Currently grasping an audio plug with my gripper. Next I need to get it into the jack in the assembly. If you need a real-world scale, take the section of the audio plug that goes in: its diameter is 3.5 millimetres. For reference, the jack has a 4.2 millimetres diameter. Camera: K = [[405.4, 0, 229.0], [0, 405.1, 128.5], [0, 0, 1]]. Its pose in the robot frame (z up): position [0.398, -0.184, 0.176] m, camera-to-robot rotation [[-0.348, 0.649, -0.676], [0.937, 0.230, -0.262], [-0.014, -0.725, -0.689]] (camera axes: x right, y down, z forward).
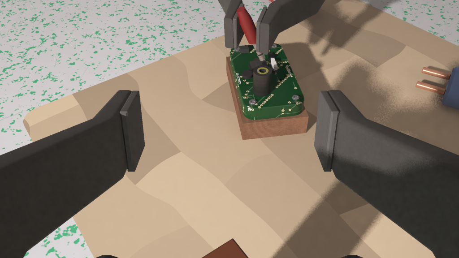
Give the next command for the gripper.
Tilt the audio plug's upper end 22° to the right and 4° further from the camera, pivoting on its tip. Shift the audio plug 1 mm nearer to the camera. Then push it straight in.

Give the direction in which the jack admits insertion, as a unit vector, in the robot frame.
[0.00, 0.00, -1.00]

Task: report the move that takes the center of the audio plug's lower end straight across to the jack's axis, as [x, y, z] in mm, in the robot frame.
[1.4, 0.6, 0.0]
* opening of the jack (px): (262, 70)
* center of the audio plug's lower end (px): (262, 59)
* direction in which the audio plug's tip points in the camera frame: [0.39, 0.64, 0.66]
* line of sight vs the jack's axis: 55°
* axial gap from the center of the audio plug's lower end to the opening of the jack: 7 mm
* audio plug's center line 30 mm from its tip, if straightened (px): (265, 11)
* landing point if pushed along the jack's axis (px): (262, 69)
